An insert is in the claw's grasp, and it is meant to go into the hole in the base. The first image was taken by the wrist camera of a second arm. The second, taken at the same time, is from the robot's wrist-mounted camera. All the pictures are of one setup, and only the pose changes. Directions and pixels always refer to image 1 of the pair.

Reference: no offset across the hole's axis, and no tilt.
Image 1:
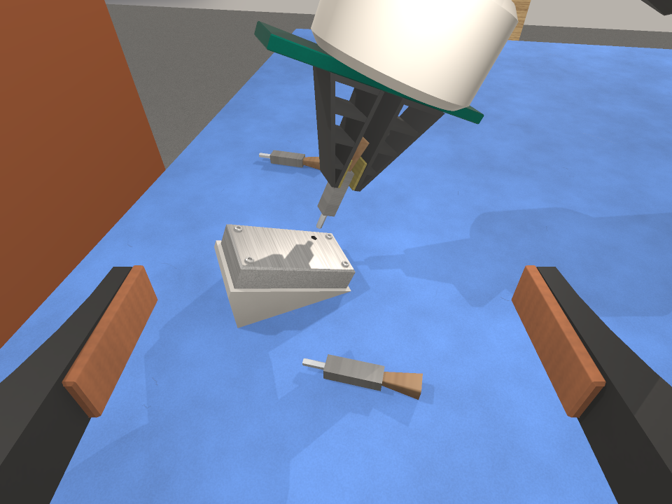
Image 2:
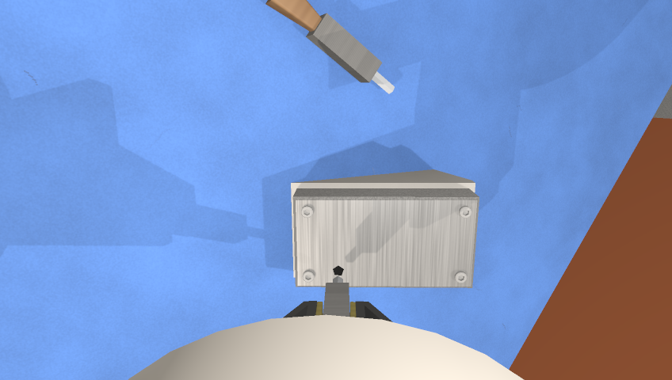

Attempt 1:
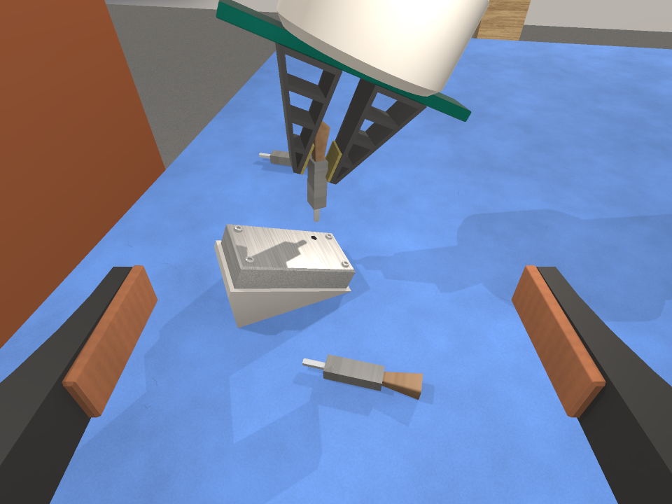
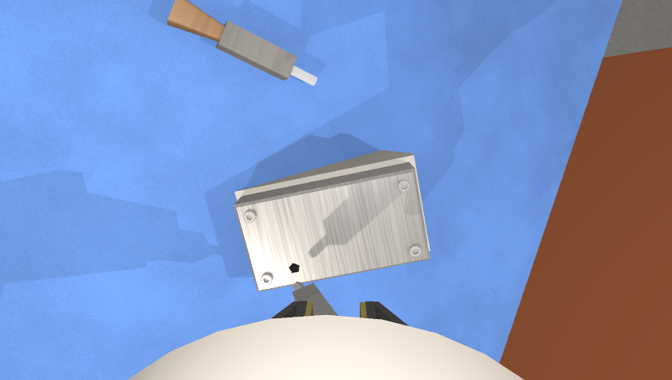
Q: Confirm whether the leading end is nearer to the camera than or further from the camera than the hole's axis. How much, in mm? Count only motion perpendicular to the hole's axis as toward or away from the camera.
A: 1 mm further

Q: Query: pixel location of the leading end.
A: [316, 220]

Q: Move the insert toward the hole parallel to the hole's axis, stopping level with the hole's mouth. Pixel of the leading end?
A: [309, 235]

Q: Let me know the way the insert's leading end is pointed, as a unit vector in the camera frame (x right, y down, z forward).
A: [-0.05, 0.75, 0.66]

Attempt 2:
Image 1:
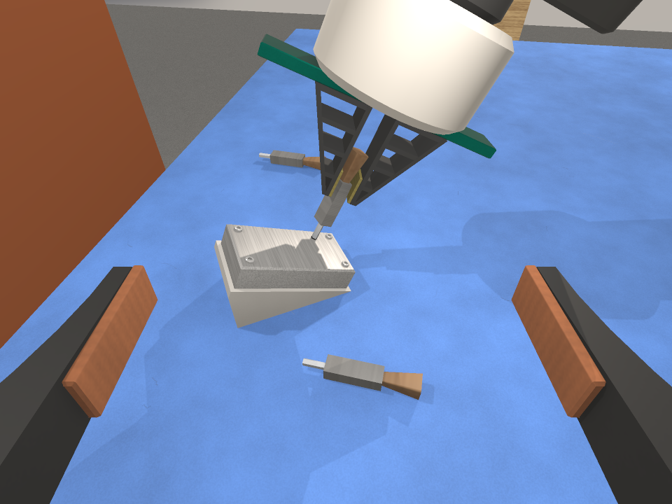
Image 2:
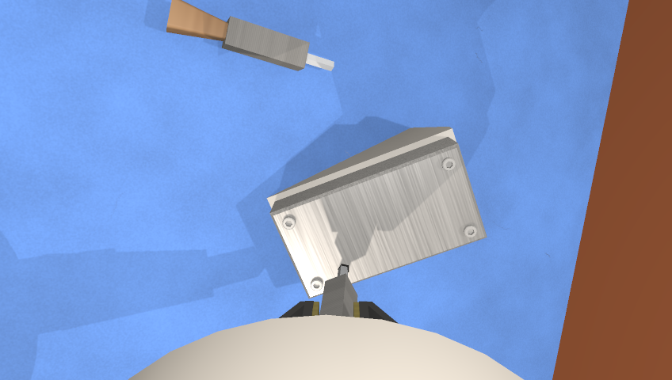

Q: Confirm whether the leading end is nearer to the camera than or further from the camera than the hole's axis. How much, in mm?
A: 0 mm

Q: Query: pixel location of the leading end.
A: [314, 237]

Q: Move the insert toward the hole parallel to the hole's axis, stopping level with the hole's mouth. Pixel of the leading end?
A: [314, 237]

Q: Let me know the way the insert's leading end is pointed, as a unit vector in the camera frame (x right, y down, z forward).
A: [-0.44, 0.78, 0.44]

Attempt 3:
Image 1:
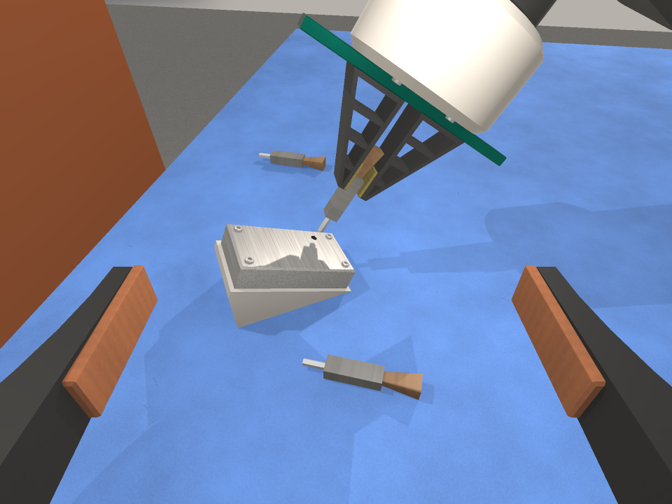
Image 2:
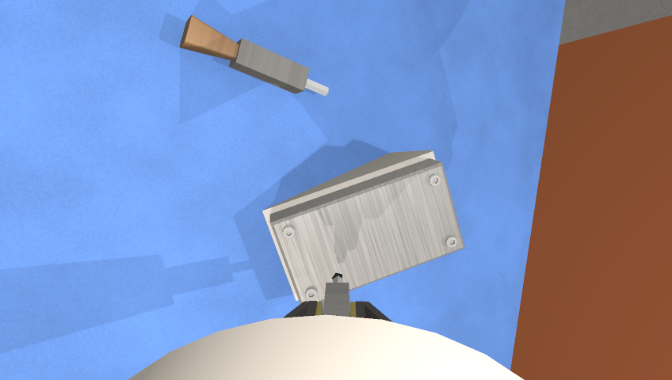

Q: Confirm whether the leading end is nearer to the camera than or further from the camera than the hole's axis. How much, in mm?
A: 2 mm nearer

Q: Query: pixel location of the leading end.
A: [319, 230]

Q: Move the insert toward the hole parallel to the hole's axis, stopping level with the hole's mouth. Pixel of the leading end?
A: [315, 240]

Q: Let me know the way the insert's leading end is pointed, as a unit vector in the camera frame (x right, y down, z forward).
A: [-0.53, 0.74, 0.42]
